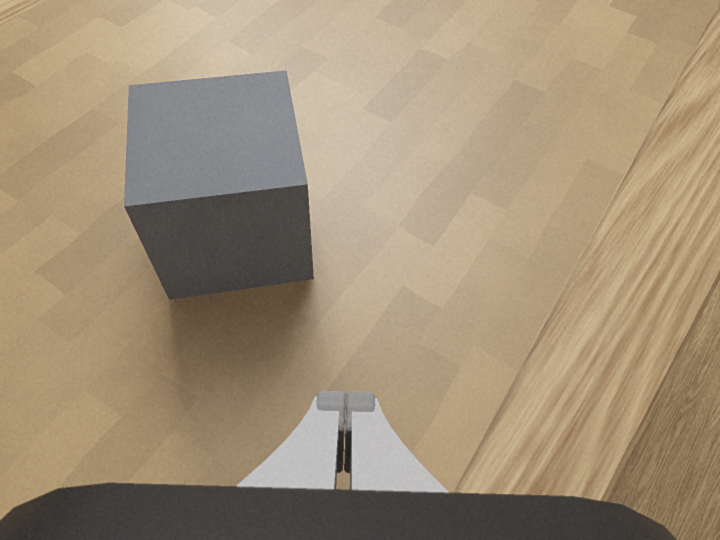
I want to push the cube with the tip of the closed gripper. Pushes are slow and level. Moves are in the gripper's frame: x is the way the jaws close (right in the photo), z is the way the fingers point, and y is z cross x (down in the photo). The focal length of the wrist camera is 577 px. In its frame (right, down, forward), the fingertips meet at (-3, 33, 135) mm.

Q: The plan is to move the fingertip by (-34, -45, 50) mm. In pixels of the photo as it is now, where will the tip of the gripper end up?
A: (237, 186)

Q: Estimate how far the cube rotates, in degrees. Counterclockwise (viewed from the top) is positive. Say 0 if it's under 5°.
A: 0
